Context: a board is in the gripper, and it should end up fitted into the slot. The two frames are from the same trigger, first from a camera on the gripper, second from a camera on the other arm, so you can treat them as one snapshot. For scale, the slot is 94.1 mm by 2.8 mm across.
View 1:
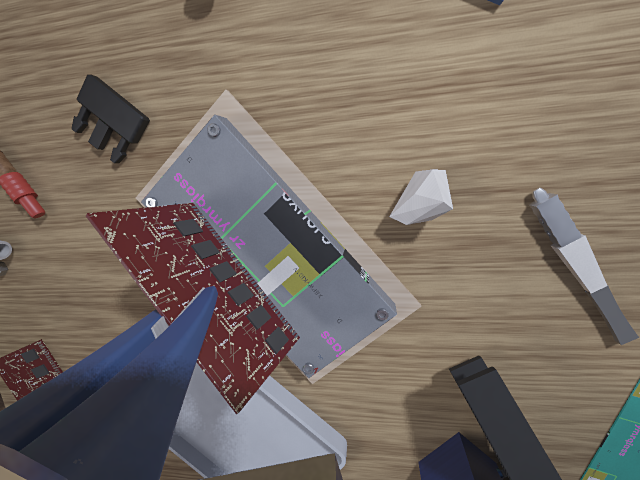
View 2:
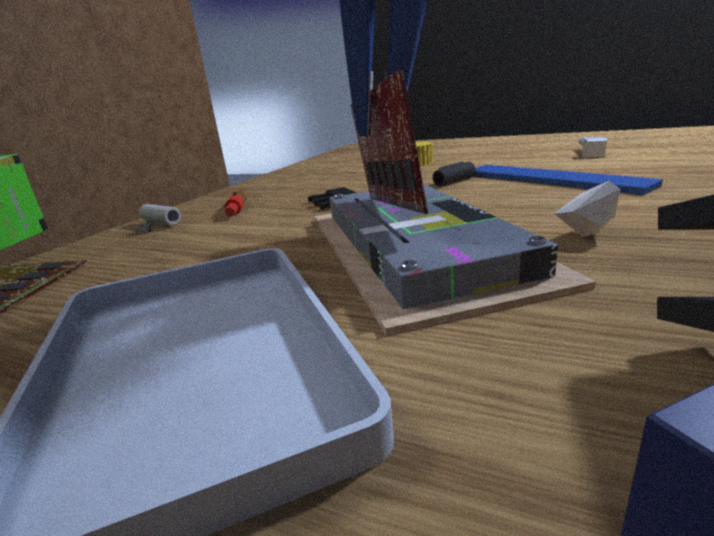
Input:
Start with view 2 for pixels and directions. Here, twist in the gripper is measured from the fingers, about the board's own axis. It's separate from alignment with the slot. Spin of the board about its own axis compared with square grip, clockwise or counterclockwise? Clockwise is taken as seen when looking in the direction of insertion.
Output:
Counterclockwise

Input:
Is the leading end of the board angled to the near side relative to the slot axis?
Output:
Yes

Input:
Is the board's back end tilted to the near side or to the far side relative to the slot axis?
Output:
Far side

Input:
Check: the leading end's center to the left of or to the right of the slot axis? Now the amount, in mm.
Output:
Right, 9.6 mm

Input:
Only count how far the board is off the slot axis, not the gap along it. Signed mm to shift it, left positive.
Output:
9.6 mm

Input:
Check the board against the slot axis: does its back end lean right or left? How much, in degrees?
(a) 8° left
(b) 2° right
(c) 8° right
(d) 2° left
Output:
a

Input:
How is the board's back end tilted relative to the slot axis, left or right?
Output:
Left

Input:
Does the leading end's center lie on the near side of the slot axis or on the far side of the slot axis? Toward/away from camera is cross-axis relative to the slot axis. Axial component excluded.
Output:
Near side

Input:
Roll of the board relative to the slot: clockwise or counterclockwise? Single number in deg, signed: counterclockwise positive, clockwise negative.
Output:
0
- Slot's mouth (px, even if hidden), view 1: [232, 266]
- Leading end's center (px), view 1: [244, 269]
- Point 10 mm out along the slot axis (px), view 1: [224, 272]
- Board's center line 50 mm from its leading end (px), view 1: [174, 304]
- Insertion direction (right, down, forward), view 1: [0.16, -0.23, 0.96]
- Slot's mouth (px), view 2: [376, 216]
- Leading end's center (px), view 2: [393, 204]
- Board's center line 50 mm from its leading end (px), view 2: [373, 106]
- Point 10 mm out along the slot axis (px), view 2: [375, 198]
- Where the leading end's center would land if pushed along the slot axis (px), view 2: [394, 216]
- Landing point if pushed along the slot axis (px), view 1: [249, 265]

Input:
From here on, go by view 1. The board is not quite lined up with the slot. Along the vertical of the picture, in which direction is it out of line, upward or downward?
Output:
Upward
